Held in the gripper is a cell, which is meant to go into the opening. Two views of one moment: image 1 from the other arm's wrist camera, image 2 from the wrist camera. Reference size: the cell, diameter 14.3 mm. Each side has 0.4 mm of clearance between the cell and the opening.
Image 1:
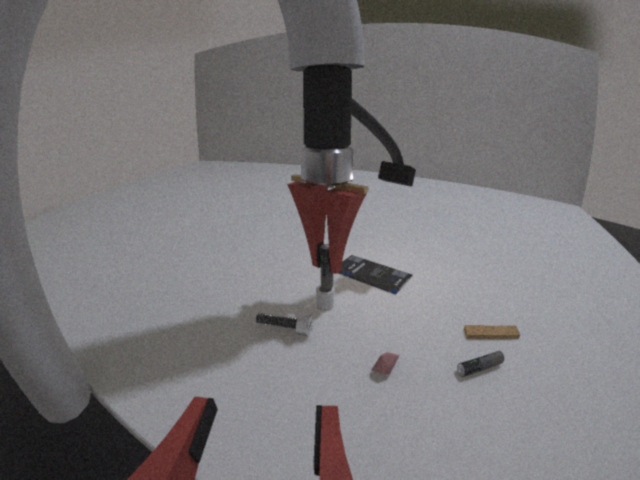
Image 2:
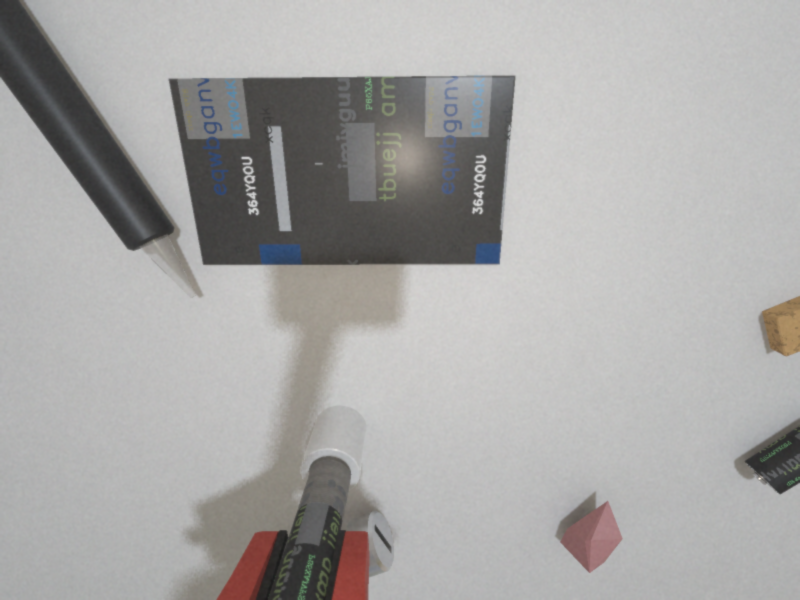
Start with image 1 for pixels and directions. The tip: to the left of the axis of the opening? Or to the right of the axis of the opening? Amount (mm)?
2.0 mm right
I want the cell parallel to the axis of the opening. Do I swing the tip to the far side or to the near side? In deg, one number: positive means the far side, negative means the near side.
1
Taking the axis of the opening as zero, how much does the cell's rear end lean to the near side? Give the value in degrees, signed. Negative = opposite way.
-1
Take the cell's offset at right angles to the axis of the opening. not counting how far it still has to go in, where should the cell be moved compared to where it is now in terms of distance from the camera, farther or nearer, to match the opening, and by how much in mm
nearer, 1.2 mm
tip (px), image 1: (326, 286)
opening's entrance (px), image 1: (325, 288)
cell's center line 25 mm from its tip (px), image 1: (326, 267)
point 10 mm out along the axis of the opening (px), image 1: (325, 281)
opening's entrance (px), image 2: (330, 473)
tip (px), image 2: (330, 475)
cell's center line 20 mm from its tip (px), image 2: (316, 528)
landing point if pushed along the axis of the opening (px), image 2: (332, 468)
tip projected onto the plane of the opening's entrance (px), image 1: (326, 288)
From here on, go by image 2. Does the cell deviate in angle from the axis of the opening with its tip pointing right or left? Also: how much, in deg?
1 degree right
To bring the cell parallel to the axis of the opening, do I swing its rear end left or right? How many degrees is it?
1 degree right
